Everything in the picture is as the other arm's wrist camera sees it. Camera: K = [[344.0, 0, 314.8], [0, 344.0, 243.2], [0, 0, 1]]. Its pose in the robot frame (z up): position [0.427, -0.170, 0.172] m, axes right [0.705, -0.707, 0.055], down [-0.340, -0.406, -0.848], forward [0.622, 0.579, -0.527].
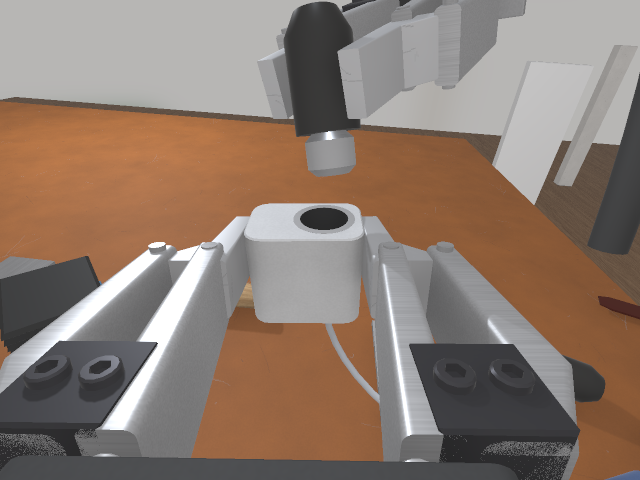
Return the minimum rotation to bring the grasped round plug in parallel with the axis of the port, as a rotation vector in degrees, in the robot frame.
[16, -7, 1]
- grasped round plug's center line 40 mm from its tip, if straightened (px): (334, 41)
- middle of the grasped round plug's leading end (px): (332, 174)
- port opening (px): (324, 218)
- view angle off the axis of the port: 62°

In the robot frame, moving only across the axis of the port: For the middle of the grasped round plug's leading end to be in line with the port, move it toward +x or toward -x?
-x

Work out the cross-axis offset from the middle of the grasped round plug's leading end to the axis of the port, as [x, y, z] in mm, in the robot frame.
[-5.0, -0.5, -0.2]

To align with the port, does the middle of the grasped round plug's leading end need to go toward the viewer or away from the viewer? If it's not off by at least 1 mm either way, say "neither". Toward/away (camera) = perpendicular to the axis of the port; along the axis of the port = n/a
toward

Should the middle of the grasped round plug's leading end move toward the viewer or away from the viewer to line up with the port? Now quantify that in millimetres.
toward, 4.0 mm
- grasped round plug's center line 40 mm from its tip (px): (318, 47)
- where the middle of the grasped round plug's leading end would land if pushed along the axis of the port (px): (332, 213)

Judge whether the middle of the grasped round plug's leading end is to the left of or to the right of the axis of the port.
right

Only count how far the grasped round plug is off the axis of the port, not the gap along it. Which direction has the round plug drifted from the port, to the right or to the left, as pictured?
It has drifted to the right.

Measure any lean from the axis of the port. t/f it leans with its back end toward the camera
false

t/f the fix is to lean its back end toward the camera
true
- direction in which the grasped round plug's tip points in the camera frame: [0.12, 0.96, 0.26]
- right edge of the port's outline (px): (348, 218)
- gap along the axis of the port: 15.2 mm
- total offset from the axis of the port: 5.0 mm
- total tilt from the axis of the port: 18°
